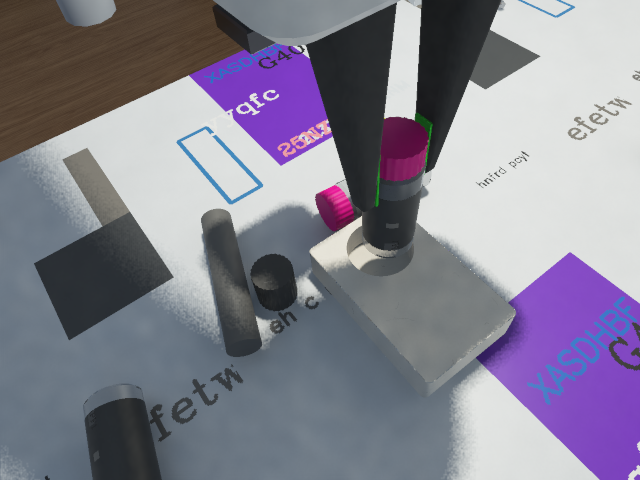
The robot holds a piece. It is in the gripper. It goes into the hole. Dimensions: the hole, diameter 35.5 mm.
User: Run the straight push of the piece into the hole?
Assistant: Yes. It's lined up and straight, so guide it straight in.
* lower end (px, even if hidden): [387, 239]
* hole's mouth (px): [380, 247]
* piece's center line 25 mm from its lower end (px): [390, 207]
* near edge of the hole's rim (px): [377, 276]
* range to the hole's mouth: 25.6 cm
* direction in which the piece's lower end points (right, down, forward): [0.06, 0.58, 0.81]
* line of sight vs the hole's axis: 35 deg
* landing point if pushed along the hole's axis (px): [386, 251]
